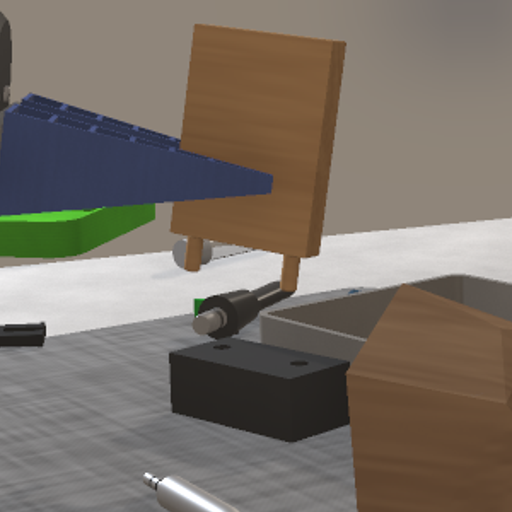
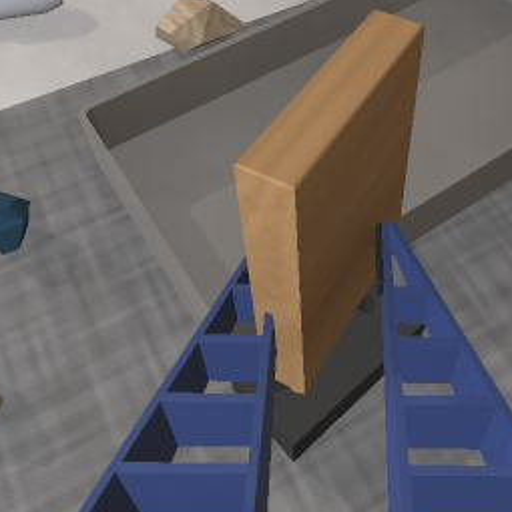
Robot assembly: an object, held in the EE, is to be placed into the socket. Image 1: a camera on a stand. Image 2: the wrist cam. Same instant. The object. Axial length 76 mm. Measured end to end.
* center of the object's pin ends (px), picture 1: (239, 280)
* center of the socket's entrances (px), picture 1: (259, 355)
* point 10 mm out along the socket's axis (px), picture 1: (258, 323)
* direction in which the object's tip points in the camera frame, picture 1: [-0.11, 0.99, 0.11]
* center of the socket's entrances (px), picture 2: (324, 340)
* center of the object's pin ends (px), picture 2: (334, 328)
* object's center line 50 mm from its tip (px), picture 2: (337, 192)
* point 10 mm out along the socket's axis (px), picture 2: (325, 327)
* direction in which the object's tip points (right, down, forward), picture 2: [-0.01, 0.68, 0.73]
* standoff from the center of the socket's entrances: 24 mm
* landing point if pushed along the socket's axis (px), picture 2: (331, 360)
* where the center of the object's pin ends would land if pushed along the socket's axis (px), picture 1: (241, 357)

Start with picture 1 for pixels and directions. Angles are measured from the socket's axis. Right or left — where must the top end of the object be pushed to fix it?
It must be pushed to the left.

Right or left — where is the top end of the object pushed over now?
It is pushed over to the right.

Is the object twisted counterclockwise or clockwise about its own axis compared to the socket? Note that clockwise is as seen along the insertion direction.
counterclockwise

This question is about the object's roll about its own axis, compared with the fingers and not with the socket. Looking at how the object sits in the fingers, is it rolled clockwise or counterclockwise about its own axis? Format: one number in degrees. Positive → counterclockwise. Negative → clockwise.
-28

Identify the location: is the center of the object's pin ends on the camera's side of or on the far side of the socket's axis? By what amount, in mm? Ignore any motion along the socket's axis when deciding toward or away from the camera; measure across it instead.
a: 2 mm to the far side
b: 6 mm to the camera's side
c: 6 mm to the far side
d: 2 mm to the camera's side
d

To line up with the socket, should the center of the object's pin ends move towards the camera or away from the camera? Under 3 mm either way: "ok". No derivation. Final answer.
ok

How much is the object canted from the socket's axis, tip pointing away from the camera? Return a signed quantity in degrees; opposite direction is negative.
-2
